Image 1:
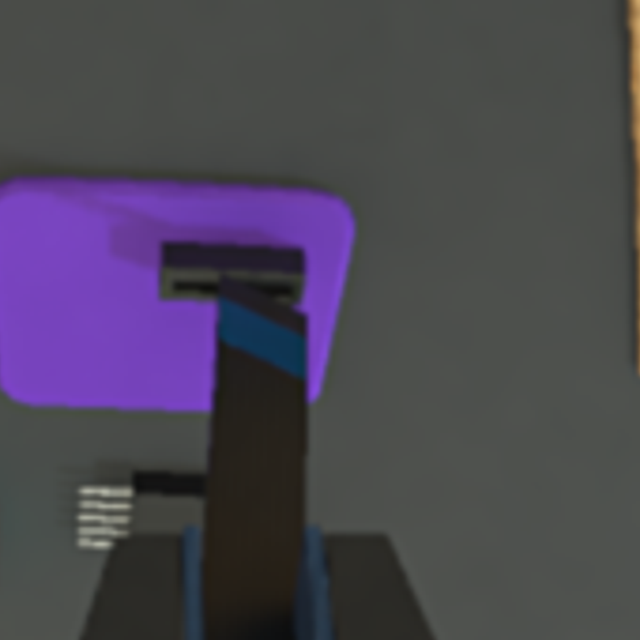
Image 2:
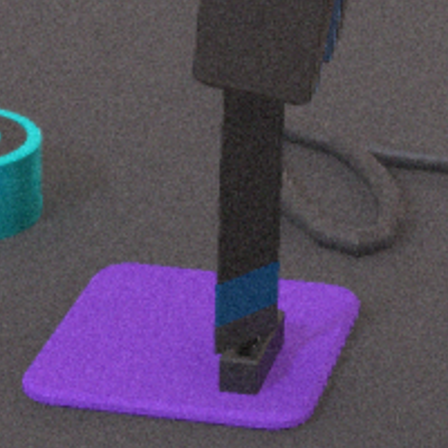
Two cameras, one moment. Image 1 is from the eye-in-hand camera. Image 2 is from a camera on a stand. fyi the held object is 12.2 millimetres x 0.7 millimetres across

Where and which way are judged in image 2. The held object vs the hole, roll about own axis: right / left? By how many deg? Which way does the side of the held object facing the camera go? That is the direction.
28° left
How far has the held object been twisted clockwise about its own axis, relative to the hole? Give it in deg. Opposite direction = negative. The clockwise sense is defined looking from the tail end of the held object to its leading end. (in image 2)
28
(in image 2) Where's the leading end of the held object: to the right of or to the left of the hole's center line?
left
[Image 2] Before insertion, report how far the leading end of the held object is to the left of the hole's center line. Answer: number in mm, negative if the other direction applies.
0.9
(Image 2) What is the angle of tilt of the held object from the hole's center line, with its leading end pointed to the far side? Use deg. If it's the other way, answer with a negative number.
-3
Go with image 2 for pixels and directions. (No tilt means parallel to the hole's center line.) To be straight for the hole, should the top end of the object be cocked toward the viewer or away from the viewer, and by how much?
Toward the viewer, 3°
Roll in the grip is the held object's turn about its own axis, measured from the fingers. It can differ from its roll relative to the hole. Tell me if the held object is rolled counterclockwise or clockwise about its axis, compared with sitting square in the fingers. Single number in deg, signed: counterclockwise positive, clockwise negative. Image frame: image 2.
-30
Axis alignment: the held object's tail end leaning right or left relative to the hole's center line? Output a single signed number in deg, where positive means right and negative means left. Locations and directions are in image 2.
1
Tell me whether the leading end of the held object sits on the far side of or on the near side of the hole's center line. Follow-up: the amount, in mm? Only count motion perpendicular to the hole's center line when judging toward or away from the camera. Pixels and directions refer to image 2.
3.6 mm to the near side
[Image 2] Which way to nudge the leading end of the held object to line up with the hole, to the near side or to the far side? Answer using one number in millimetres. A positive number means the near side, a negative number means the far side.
-3.6
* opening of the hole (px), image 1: x=232, y=290
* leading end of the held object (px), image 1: x=264, y=295
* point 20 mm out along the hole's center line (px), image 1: x=235, y=425
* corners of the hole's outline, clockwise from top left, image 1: x=174, y=281, x=291, y=287, x=289, y=299, x=173, y=293
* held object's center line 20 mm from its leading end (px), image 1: x=259, y=430
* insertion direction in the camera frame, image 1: [0.02, -0.85, 0.53]
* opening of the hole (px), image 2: x=252, y=332
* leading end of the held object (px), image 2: x=245, y=341
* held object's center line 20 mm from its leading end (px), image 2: x=250, y=202
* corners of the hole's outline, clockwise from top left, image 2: x=256, y=311, x=271, y=312, x=248, y=355, x=233, y=353
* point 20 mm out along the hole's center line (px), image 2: x=255, y=197
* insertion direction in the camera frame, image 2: [-0.05, 0.94, 0.33]
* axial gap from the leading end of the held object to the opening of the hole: 0.5 mm
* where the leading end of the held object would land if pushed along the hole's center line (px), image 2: x=245, y=344
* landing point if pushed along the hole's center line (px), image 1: x=264, y=292
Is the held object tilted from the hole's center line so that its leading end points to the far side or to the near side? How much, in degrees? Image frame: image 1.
0°
